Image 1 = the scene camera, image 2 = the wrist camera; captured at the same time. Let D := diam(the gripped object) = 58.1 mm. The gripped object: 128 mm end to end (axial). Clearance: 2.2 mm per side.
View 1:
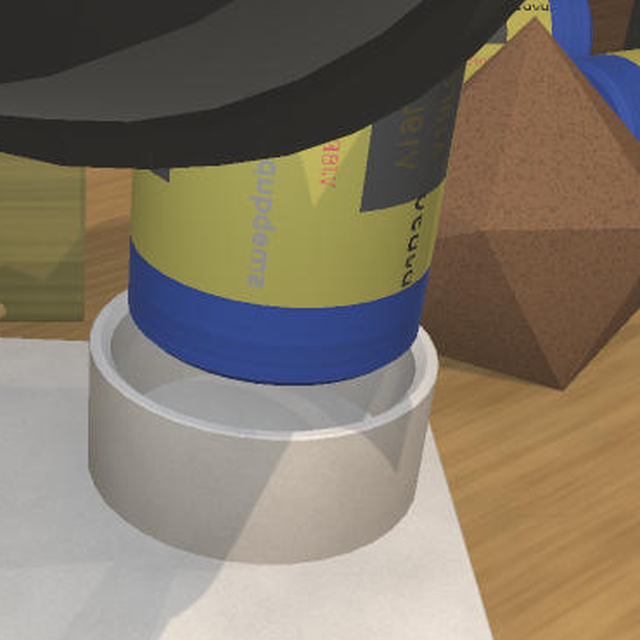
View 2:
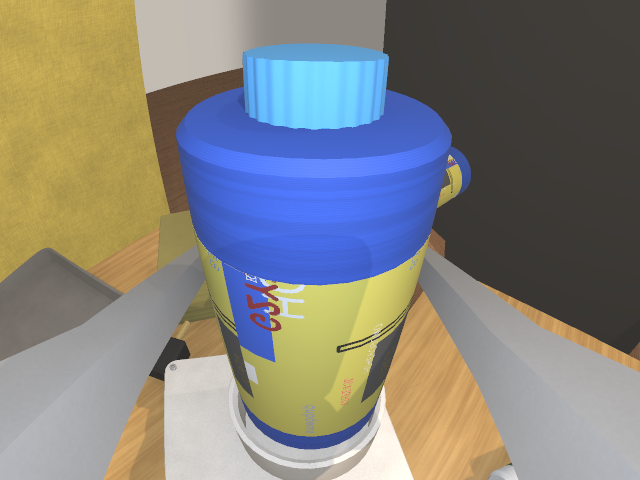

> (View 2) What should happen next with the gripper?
It's lined up and straight, so push it straight in.
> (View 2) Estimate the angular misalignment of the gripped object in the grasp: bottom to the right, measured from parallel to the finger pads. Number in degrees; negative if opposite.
0
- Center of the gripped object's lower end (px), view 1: (272, 315)
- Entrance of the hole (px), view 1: (263, 341)
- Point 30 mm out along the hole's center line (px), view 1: (276, 205)
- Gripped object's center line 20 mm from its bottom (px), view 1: (281, 223)
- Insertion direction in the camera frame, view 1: [-0.04, 0.84, 0.54]
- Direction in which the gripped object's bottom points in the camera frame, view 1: [-0.04, 0.84, 0.54]
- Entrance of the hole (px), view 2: (306, 393)
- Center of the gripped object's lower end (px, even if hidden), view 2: (309, 387)
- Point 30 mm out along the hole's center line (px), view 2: (306, 357)
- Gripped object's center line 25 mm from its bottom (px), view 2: (310, 356)
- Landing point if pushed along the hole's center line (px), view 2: (309, 394)
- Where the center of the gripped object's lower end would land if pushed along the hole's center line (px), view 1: (269, 344)
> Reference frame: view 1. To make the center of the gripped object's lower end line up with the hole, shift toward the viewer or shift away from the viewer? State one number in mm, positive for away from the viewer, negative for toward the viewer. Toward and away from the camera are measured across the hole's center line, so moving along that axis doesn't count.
1.1
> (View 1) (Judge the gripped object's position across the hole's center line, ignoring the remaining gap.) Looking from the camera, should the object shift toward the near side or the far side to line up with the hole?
Far side
